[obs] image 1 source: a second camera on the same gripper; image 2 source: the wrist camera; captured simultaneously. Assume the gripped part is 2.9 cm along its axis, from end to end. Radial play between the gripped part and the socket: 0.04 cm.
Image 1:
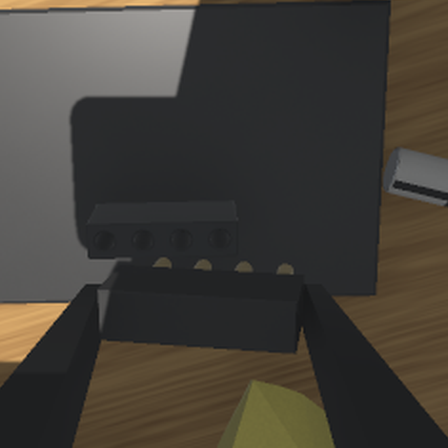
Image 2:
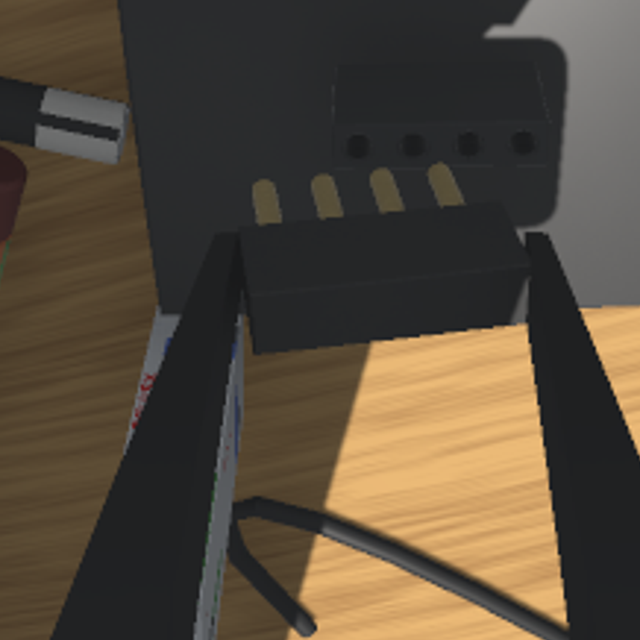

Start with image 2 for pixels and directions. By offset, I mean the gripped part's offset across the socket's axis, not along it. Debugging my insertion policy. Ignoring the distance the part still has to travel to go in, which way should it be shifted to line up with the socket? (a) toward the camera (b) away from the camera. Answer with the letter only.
b

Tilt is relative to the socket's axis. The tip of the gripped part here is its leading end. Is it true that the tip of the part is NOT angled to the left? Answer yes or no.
no

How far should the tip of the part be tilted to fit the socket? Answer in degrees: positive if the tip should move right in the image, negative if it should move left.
+10°

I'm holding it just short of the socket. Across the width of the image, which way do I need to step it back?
To the right.

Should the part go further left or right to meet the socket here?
right
